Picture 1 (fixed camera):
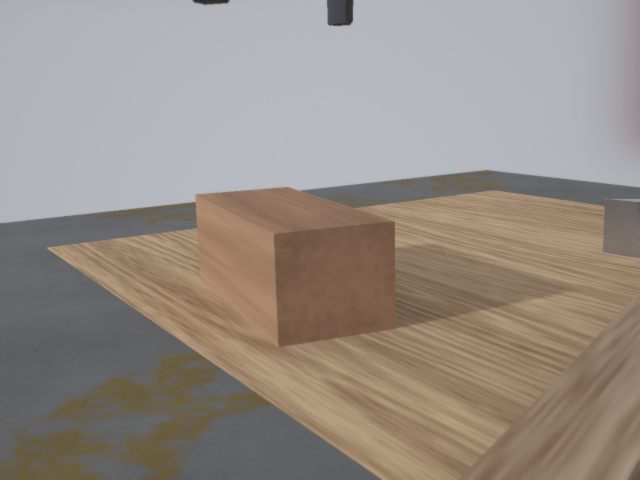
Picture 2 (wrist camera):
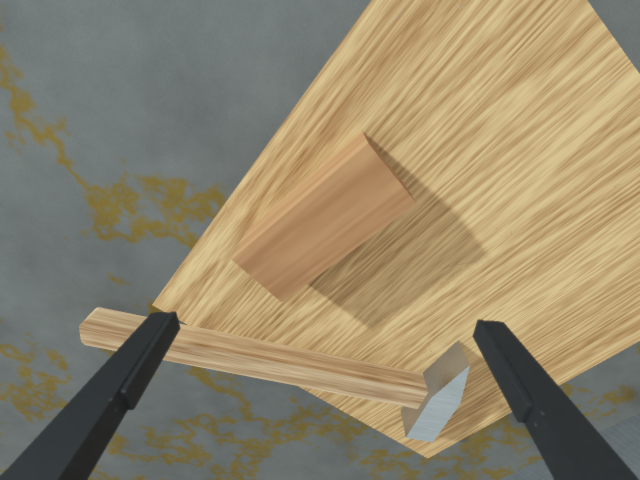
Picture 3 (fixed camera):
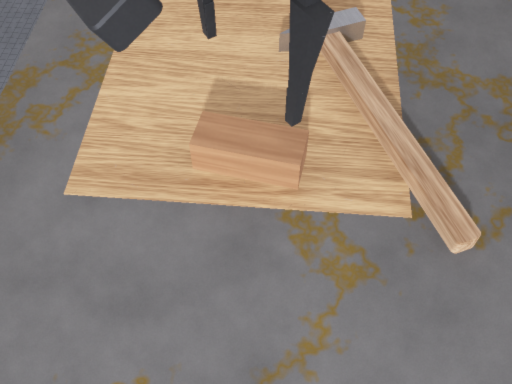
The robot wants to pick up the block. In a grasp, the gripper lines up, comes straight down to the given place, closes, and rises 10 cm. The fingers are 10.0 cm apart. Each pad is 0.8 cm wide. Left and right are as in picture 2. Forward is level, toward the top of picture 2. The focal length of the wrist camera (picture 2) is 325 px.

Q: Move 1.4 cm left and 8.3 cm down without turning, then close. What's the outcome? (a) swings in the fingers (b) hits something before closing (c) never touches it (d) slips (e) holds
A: e
